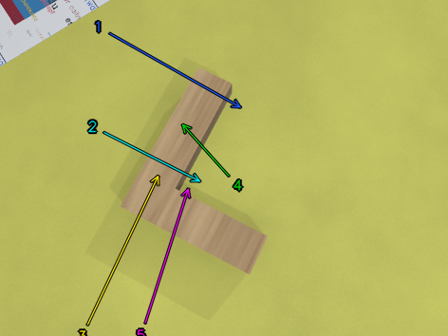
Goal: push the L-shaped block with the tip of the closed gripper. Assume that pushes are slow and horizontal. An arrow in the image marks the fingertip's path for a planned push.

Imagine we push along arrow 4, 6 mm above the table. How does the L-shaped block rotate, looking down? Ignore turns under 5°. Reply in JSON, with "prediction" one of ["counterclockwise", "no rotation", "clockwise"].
{"prediction": "counterclockwise"}
